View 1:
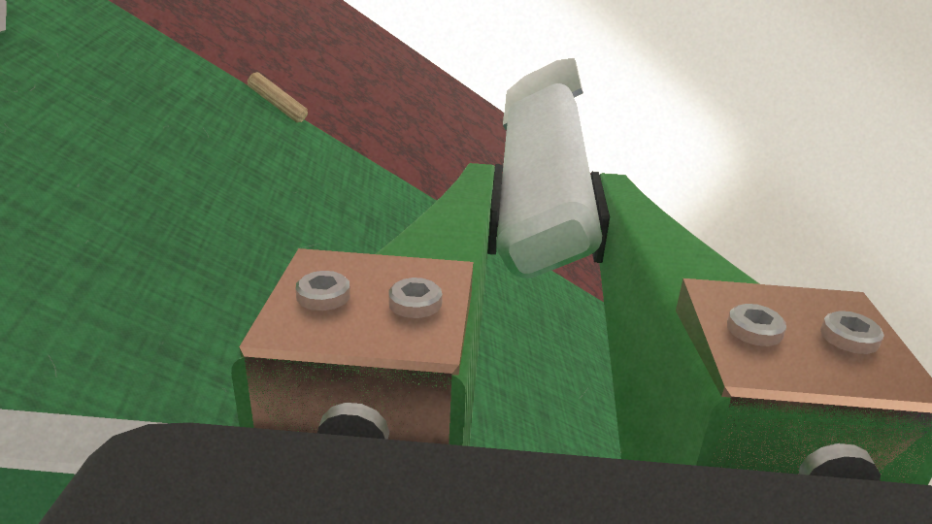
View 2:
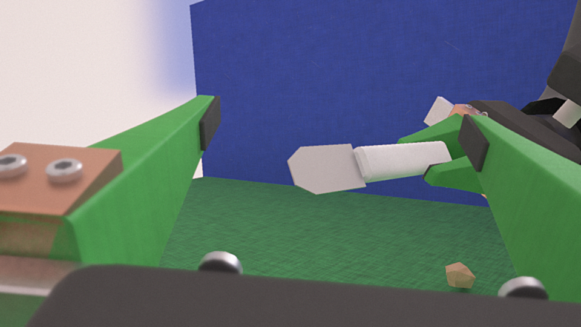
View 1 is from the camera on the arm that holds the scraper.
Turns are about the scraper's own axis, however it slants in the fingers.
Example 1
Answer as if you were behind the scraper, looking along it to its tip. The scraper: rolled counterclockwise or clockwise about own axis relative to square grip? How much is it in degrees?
counterclockwise, 30 degrees
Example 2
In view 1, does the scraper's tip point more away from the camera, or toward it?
away
